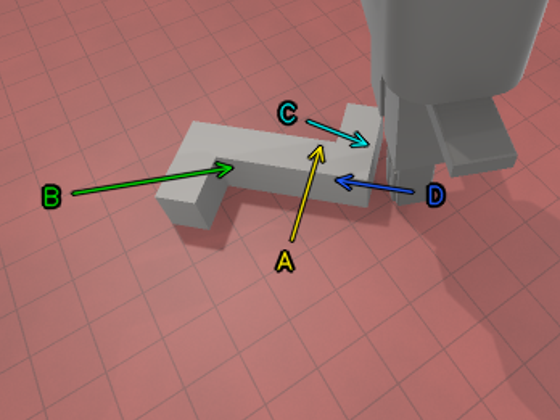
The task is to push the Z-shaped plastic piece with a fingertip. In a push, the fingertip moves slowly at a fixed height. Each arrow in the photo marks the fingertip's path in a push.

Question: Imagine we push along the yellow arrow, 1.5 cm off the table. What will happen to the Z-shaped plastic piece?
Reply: It slides, and turns counterclockwise by about 30° (seen from above).

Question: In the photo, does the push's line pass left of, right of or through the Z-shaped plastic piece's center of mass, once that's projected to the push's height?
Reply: Right of it

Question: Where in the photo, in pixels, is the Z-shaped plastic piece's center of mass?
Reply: (280, 164)

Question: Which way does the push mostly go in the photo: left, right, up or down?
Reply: up

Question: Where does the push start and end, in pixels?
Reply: From (291, 240) to (320, 147)
